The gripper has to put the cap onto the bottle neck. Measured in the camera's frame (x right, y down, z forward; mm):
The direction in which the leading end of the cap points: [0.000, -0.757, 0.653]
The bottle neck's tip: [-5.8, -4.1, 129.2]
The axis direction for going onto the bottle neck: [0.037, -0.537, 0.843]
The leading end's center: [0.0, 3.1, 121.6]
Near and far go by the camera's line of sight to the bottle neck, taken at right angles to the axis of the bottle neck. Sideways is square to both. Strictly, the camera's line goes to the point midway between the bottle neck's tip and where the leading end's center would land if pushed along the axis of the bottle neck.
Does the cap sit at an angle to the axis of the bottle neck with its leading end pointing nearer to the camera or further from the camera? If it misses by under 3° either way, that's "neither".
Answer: Nearer
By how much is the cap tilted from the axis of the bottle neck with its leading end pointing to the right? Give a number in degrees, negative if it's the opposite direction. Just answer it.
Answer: -4
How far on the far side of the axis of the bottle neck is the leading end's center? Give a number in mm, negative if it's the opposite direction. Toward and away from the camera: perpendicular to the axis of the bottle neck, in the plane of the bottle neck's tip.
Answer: 1.4
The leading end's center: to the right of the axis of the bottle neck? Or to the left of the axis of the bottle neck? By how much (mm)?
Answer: Right, 6.4 mm
